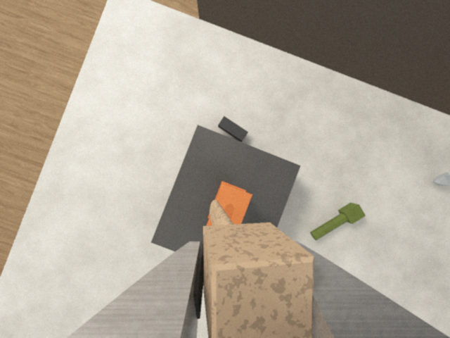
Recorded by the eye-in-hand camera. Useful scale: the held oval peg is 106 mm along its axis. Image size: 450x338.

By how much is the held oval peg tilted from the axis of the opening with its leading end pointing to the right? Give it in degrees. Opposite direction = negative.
-7.7

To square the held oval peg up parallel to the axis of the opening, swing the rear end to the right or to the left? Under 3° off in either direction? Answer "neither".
Left

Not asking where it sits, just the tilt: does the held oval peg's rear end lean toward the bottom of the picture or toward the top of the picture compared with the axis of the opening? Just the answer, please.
Down

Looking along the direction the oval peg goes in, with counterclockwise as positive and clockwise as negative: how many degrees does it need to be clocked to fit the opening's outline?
-21.8°

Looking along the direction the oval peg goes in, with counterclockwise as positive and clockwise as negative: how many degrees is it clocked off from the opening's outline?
21.8°

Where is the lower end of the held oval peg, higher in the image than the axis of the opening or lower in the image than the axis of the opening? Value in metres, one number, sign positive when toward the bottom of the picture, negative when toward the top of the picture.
-0.0093

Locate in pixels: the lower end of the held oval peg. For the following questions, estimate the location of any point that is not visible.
x=215, y=212

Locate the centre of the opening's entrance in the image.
x=227, y=214

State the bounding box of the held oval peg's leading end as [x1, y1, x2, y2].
[210, 200, 219, 223]

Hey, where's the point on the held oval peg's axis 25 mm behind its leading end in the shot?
x=219, y=221

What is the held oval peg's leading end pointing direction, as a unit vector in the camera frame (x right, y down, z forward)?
[-0.17, -0.04, 0.99]

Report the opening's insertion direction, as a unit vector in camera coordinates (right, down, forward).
[-0.03, 0.01, 1.00]

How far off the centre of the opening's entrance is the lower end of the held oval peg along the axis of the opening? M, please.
Hard to tell when looking along the axis: roughly 0.0320 to 0.0530 m. A side view would help.

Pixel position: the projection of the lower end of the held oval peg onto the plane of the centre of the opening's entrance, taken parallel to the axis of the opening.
x=215, y=204
